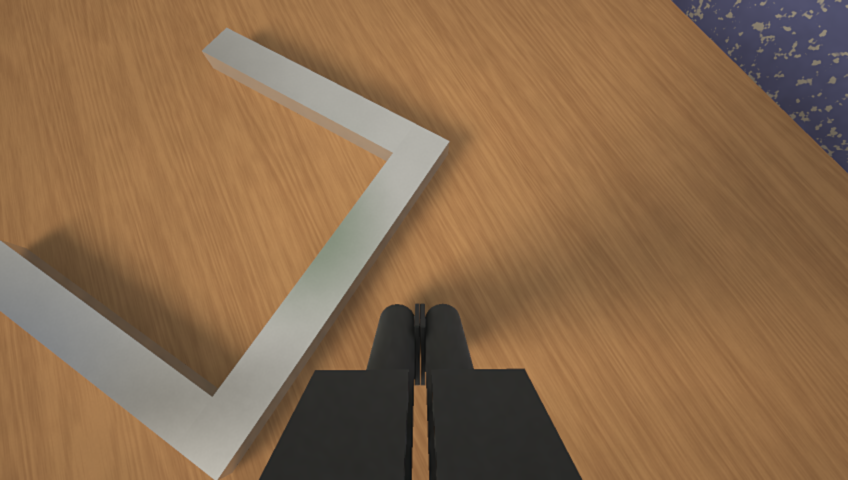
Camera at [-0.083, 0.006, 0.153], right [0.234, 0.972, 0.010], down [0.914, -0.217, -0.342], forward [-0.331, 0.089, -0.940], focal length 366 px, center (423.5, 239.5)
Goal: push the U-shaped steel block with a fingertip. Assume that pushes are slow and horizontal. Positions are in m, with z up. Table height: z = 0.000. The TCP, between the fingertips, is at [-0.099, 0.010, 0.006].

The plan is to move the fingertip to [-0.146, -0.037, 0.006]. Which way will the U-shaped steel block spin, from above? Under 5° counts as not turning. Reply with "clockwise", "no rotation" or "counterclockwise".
no rotation
